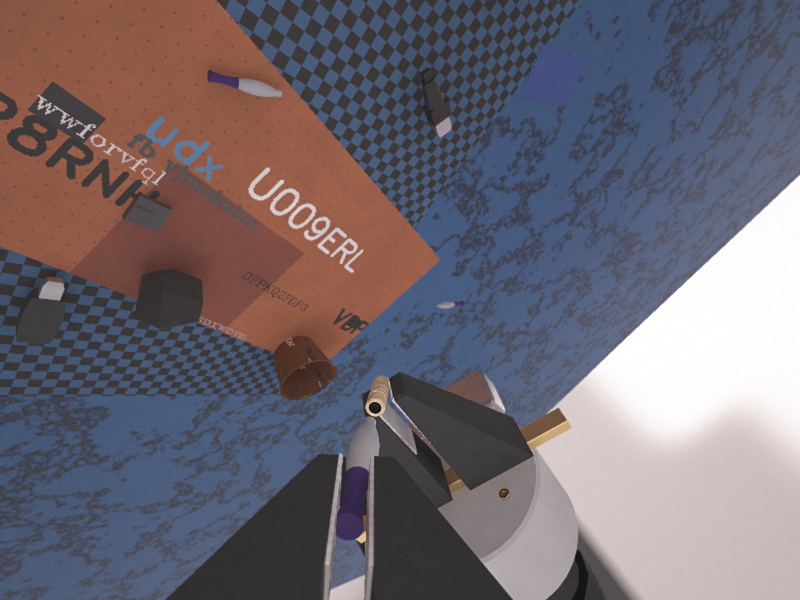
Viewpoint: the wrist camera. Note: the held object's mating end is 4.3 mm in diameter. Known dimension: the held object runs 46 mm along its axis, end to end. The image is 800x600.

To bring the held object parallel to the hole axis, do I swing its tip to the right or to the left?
Right

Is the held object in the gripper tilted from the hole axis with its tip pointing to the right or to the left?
Left

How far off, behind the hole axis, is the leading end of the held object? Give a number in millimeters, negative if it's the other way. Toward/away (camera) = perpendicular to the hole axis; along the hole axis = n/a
-3.3

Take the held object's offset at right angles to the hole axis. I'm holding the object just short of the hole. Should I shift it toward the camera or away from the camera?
I should shift it away from the camera.

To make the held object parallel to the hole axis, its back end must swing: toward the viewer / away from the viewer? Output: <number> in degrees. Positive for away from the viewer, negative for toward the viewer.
-1

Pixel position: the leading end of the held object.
[369, 422]

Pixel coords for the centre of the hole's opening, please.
[375, 407]

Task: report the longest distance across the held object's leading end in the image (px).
13 px

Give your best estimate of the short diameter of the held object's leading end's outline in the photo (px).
12 px

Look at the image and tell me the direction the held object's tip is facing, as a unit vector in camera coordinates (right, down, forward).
[0.03, -0.23, 0.97]

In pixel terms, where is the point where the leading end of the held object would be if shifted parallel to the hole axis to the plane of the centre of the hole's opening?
[375, 399]

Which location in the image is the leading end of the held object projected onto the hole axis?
[368, 431]
